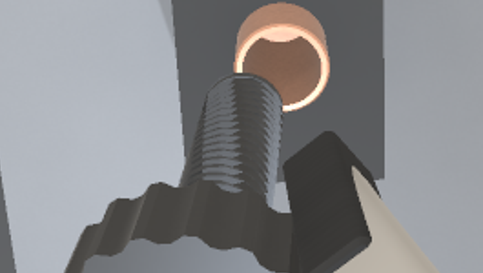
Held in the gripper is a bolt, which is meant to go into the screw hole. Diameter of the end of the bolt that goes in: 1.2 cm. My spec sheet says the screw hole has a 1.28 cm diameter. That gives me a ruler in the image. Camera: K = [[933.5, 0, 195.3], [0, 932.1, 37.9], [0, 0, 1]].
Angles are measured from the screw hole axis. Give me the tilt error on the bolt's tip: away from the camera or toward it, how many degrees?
Toward the camera, 3°
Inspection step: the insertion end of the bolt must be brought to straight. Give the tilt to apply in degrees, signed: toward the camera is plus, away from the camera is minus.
-3°
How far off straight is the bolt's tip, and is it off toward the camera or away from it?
3°, toward the camera
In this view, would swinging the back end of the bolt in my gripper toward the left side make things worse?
Yes
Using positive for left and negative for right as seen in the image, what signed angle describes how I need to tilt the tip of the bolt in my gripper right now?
4°
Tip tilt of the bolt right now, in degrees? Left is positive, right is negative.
-4°
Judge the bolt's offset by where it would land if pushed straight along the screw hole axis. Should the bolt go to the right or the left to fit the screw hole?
It should go to the right.
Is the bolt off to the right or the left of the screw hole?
It's off to the left.
